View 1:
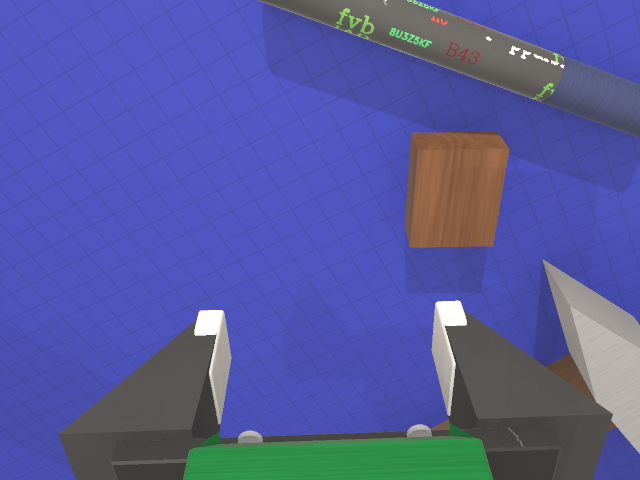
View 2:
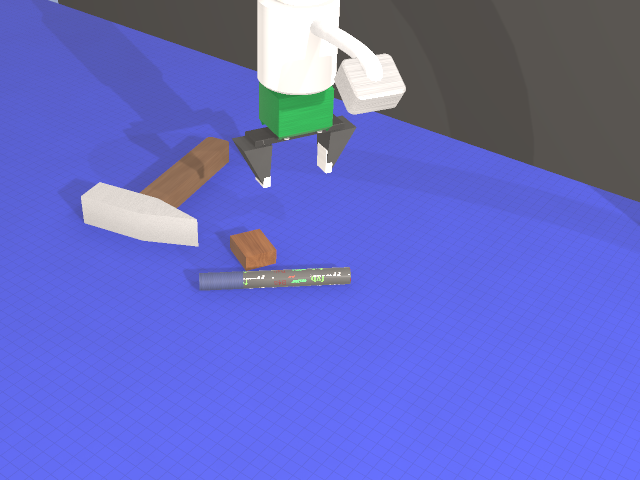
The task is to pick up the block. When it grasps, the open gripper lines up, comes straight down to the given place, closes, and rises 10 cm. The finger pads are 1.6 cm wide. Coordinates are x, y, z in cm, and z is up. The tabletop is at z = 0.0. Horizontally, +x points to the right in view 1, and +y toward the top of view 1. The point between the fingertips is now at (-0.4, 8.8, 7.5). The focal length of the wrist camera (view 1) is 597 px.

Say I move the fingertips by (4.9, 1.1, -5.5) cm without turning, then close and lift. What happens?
The fingers miss it, and close on air.

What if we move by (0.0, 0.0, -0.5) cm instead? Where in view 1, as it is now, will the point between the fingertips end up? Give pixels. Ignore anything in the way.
(329, 318)

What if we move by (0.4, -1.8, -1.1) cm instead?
(342, 353)
